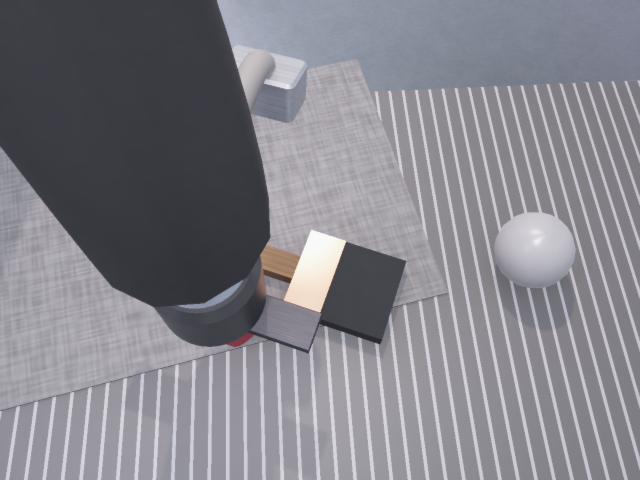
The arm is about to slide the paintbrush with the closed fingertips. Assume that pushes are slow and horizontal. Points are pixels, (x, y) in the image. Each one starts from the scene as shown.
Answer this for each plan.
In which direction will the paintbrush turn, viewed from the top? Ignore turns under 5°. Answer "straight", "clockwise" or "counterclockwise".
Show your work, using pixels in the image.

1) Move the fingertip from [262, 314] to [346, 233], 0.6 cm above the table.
Center of mass: [308, 273]
Looking along the push, its line passes 0.2 cm left of the center of mass.
The fingertip meets that side 66° from head-on, so it slides along it, and the force ends up left of the center of mass.
That turns it clockwise.
Answer: clockwise

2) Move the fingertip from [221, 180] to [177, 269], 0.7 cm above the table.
Center of mass: [308, 273]
Looking along the push, its line passes 8.8 cm right of the center of mass.
Pushing on the right turns it counterclockwise.
Answer: counterclockwise

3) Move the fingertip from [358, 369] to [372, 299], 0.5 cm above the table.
Center of mass: [308, 273]
Looking along the push, its line passes 4.8 cm right of the center of mass.
Pushing on the right turns it counterclockwise.
Answer: counterclockwise

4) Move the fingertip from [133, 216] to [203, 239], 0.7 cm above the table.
Center of mass: [308, 273]
The line of the push goes through the center of mass.
That leaves almost no lever to turn it.
Answer: straight

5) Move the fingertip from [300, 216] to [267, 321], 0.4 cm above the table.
Center of mass: [308, 273]
Looking along the push, its line passes 1.8 cm right of the center of mass.
Pushing on the right turns it counterclockwise.
Answer: counterclockwise
